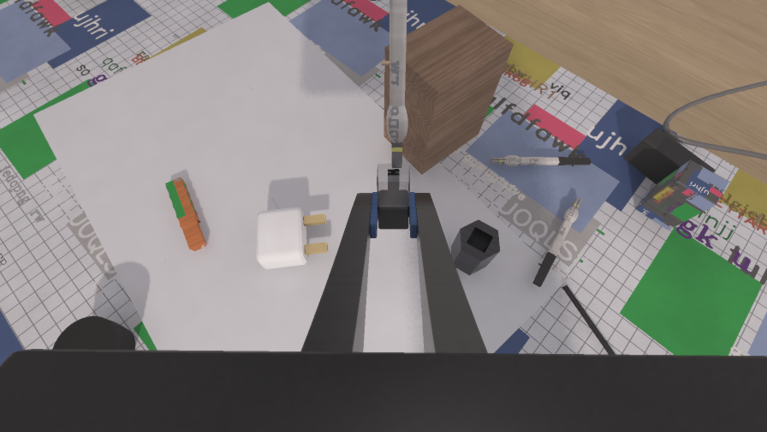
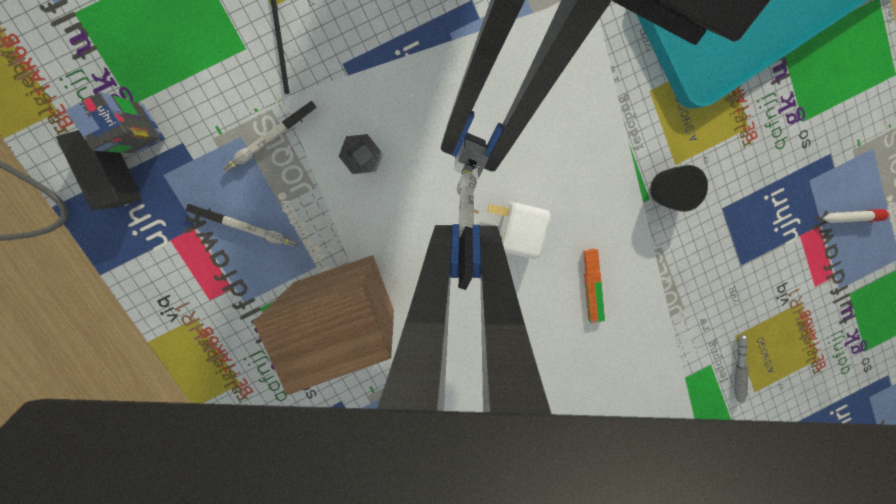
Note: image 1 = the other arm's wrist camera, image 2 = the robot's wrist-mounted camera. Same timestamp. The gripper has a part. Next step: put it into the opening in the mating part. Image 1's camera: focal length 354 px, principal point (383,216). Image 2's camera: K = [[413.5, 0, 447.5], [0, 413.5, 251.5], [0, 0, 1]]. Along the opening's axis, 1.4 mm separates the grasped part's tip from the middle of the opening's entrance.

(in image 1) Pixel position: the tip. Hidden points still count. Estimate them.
(396,165)
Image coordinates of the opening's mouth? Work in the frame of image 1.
(393,172)
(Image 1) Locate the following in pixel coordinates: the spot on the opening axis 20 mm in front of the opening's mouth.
(393,121)
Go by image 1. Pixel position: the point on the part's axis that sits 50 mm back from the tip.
(398,11)
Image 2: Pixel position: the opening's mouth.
(471,164)
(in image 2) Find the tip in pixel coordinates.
(467,168)
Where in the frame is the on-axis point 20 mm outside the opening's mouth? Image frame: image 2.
(472,182)
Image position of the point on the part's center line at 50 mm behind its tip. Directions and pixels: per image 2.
(466,227)
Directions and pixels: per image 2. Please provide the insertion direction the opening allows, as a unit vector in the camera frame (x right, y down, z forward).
[0.03, -0.56, 0.83]
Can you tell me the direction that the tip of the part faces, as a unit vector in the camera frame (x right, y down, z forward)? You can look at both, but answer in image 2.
[0.04, -0.58, 0.81]
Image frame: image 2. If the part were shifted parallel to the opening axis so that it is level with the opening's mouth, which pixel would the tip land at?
(466,167)
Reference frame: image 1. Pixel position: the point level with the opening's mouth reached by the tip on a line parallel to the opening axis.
(396,169)
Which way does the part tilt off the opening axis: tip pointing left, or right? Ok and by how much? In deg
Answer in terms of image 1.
0 degrees
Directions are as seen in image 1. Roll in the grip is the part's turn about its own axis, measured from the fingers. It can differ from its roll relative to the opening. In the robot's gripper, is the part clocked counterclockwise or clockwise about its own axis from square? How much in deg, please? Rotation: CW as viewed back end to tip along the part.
Hard to tell from this view: somewhere between 33 degrees clockwise and 3 degrees clockwise. A closer look or another angle would help.
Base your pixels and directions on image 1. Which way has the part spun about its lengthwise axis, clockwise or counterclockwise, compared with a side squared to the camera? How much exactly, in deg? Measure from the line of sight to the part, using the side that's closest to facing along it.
Unclear from this view: somewhere between 24 degrees clockwise and 17 degrees counterclockwise. A closer look or another angle would help.
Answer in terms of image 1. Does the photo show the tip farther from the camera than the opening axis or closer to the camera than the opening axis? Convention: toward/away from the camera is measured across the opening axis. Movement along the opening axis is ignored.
farther
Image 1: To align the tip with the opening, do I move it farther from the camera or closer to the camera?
closer
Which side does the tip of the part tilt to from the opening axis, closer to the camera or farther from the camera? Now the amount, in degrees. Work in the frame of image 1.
closer, 2 degrees
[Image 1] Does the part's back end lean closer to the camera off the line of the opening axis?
no
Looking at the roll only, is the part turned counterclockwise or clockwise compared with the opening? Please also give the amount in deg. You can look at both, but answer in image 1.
Can't tell exactly from this view: probably between 10 degrees clockwise and 19 degrees counterclockwise. I'd look again from closer, or from another side.
